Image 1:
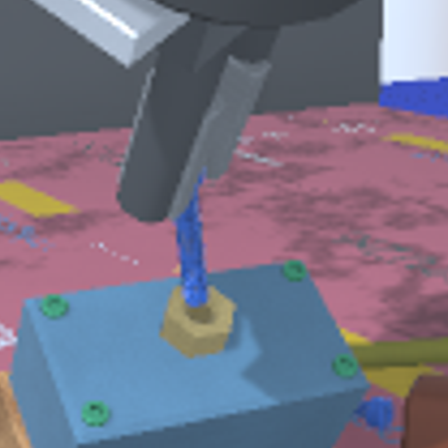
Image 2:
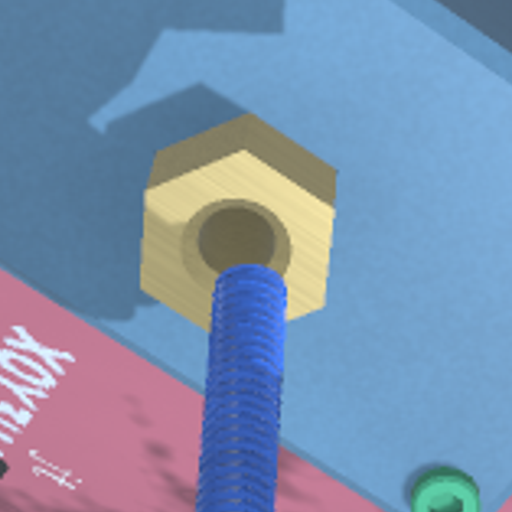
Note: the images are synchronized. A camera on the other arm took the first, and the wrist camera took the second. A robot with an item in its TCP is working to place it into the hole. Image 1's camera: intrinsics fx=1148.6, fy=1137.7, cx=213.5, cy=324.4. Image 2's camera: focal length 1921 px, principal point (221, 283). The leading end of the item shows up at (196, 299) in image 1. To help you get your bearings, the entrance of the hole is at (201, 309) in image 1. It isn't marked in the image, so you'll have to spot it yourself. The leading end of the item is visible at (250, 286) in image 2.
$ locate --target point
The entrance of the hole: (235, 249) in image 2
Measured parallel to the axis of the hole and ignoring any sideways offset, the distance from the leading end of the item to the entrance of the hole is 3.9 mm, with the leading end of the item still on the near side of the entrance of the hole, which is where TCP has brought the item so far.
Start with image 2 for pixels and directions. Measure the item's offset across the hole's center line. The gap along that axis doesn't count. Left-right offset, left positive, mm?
-1.6 mm
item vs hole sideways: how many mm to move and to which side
1.6 mm, left
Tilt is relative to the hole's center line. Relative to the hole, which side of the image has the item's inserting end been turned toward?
Left
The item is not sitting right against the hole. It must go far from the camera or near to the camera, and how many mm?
Near to the camera, by 1.2 mm.
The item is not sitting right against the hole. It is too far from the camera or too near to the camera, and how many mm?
Too far from the camera, by 1.2 mm.
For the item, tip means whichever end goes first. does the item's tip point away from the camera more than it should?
no
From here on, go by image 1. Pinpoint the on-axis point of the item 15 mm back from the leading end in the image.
(191, 247)
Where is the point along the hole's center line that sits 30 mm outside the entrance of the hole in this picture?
(233, 223)
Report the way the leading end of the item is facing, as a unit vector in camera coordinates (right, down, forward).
[0.08, 0.77, 0.63]
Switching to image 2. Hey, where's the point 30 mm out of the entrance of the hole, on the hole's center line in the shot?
(205, 438)
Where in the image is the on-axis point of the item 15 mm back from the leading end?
(240, 435)
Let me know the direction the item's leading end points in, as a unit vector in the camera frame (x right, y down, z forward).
[0.06, -0.74, 0.67]
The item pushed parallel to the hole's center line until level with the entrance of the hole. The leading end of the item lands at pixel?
(253, 265)
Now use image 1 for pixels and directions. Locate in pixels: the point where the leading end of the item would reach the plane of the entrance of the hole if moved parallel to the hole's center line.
(193, 309)
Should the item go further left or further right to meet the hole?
right
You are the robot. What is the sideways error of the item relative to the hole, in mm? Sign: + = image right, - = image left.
-1.8 mm
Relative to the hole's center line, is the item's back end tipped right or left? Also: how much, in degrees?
21° left
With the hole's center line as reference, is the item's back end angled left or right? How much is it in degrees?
21° left
